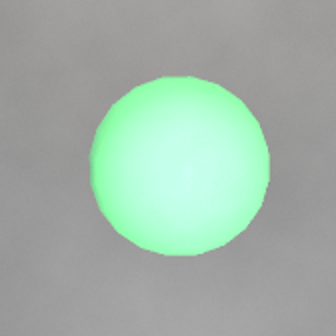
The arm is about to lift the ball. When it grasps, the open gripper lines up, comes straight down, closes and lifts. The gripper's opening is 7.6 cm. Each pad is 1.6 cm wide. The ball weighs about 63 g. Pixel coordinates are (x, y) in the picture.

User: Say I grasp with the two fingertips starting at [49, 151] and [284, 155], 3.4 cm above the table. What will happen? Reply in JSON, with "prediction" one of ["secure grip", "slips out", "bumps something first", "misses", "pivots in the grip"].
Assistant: {"prediction": "secure grip"}
